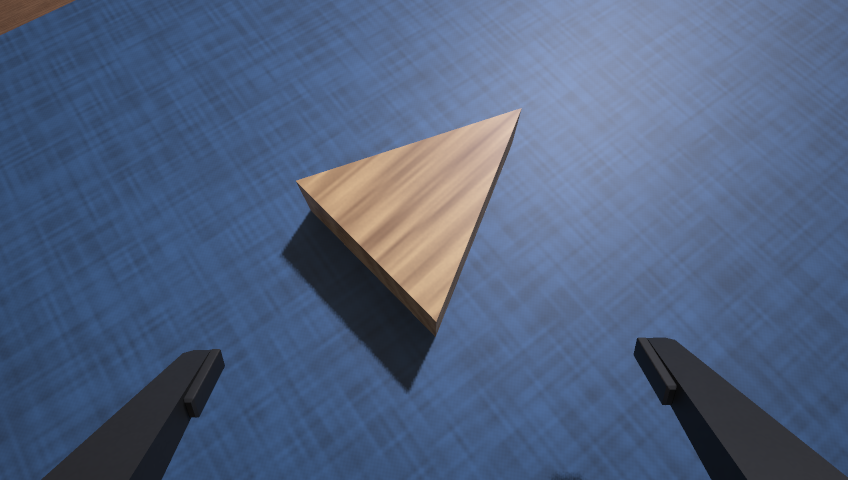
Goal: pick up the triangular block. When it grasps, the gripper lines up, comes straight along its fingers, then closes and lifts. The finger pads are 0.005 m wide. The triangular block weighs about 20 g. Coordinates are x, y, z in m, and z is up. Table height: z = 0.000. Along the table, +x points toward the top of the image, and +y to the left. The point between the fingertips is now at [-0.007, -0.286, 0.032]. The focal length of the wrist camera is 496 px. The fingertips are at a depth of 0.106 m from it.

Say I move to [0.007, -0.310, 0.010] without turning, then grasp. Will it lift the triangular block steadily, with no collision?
No

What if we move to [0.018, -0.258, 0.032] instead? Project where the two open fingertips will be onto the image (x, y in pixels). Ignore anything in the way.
[118, 251] and [494, 240]
